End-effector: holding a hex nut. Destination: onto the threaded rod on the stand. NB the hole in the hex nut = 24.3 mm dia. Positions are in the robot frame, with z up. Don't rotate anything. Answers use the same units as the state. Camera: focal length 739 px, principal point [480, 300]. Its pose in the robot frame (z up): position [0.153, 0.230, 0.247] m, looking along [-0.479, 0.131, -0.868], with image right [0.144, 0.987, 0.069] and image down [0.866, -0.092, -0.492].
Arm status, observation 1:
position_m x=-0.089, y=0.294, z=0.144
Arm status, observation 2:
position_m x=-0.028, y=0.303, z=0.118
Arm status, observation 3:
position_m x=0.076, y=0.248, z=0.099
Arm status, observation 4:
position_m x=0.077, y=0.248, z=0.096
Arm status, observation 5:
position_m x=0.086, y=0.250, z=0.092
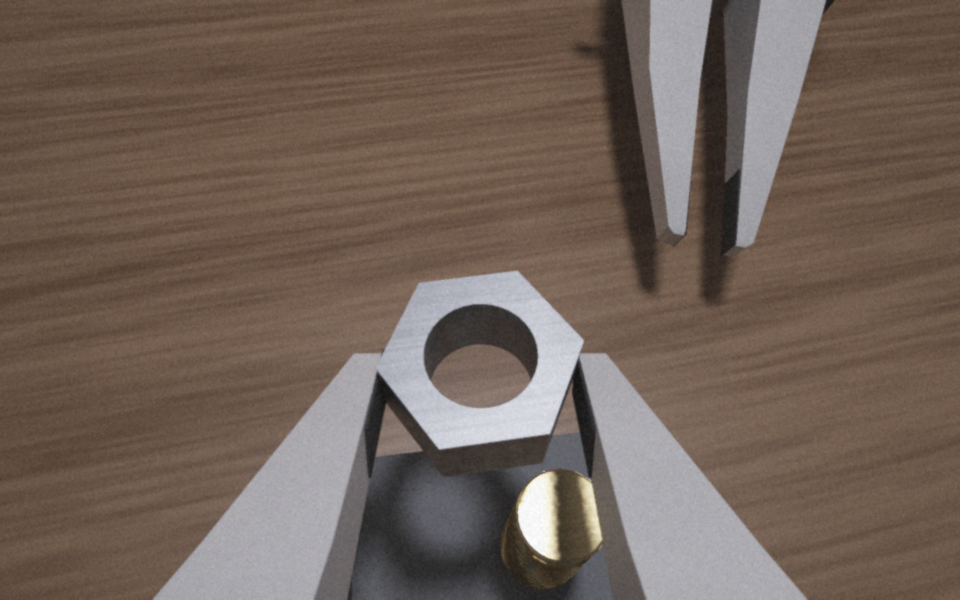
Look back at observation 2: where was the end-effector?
x=-0.028, y=0.303, z=0.118
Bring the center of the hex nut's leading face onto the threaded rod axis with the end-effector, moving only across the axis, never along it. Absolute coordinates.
x=0.112, y=0.268, z=0.092
